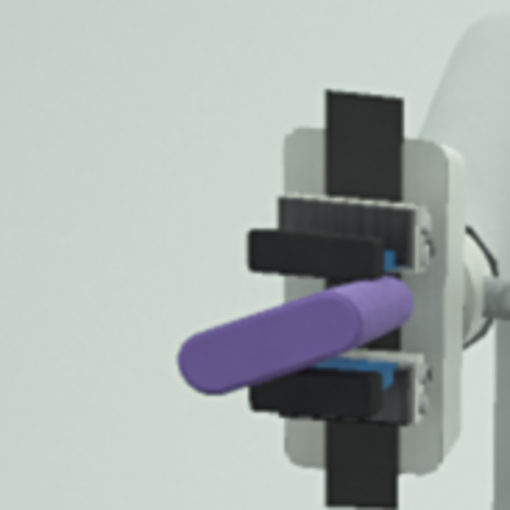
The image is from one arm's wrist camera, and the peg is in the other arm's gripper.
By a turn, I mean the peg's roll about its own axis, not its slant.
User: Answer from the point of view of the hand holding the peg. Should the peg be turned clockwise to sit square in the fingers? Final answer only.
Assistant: no

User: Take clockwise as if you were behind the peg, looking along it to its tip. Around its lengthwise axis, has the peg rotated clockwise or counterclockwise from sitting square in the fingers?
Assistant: clockwise

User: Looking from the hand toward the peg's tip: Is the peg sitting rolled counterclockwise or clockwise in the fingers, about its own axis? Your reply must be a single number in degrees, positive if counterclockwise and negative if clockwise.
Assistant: -24

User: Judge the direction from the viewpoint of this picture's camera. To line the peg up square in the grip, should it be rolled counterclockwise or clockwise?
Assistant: clockwise
